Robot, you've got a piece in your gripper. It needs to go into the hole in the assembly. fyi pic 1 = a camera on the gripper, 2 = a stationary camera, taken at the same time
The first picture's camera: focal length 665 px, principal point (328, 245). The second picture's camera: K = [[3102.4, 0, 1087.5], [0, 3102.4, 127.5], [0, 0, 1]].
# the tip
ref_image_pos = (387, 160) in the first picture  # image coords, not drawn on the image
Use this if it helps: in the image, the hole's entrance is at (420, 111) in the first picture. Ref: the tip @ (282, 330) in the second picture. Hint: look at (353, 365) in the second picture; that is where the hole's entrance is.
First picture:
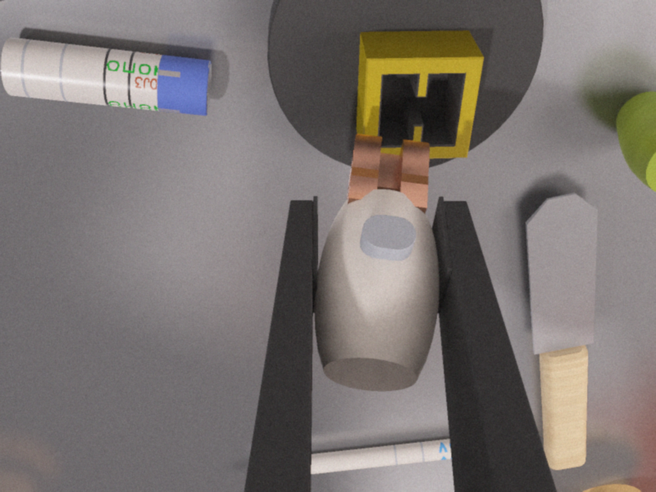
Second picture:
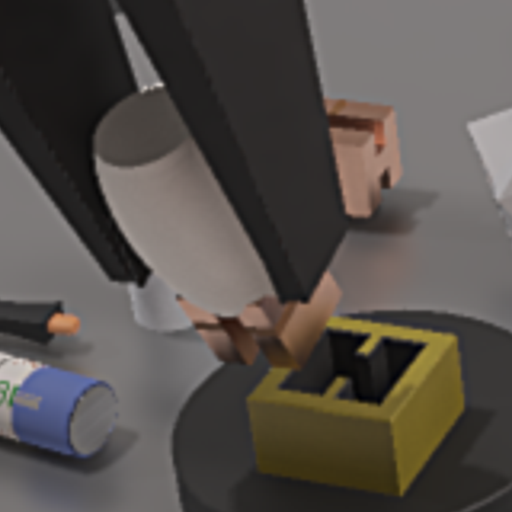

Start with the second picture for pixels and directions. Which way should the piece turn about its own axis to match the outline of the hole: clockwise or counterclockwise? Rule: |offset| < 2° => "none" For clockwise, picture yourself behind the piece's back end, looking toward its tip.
Counterclockwise
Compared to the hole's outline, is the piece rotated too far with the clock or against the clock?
with
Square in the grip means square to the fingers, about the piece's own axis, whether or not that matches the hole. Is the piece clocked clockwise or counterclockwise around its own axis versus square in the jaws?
Clockwise
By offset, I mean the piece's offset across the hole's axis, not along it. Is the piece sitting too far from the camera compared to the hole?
No
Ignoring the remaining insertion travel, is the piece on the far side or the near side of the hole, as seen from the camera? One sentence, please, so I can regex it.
It is on the near side.
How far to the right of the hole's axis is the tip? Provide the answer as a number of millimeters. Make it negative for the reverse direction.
-10.9
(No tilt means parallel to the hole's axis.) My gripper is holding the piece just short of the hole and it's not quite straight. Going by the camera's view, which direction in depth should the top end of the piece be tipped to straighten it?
Away from the camera
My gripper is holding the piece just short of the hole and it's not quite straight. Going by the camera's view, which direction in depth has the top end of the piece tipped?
Toward the camera
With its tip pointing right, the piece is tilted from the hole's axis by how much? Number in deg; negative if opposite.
+18
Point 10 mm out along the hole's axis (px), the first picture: (426, 132)
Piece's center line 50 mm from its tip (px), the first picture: (371, 359)
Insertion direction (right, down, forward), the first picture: [-0.05, -0.64, 0.77]
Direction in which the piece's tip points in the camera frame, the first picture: [0.11, -0.85, 0.52]
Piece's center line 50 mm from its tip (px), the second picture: (156, 140)
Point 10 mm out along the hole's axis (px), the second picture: (346, 318)
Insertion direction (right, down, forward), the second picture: [-0.01, 0.86, 0.51]
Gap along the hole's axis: 10.6 mm
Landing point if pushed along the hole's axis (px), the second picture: (290, 379)
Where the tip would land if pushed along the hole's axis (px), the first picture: (382, 137)
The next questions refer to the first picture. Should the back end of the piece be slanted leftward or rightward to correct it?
It should be slanted rightward.
